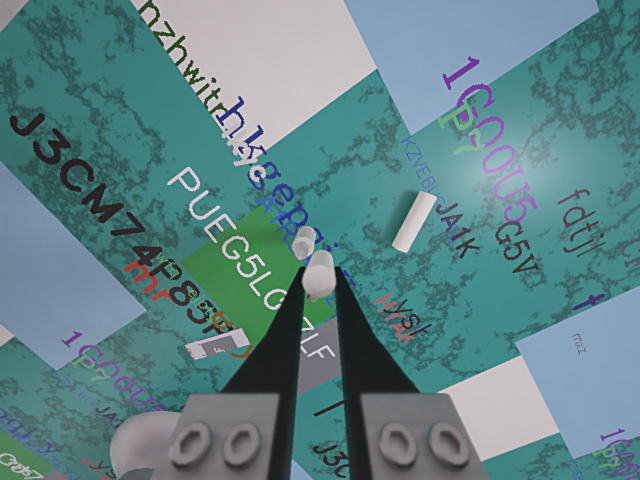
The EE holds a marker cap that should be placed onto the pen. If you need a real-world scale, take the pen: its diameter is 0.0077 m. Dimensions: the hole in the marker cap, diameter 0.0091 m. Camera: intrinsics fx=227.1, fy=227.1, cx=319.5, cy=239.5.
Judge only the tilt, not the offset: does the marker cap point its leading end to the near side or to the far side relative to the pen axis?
Far side
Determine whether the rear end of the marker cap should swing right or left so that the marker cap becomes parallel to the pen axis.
Right
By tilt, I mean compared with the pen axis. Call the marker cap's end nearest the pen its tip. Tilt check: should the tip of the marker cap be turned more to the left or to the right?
left
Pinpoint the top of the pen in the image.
[300, 258]
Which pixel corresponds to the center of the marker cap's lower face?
[321, 260]
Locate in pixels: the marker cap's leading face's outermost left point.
[311, 258]
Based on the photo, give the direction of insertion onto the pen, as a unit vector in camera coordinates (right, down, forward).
[0.02, -0.28, 0.96]
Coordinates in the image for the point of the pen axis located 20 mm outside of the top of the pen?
[295, 274]
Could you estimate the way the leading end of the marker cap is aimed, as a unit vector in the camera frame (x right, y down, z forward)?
[0.03, -0.09, 1.00]
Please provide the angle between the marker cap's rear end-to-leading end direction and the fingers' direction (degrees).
23
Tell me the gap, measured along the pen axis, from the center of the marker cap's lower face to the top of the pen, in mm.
1.2
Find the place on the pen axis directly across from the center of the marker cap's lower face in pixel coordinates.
[299, 258]
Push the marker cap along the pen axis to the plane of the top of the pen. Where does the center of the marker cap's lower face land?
[321, 259]
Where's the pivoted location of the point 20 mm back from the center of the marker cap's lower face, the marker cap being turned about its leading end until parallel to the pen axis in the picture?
[321, 277]
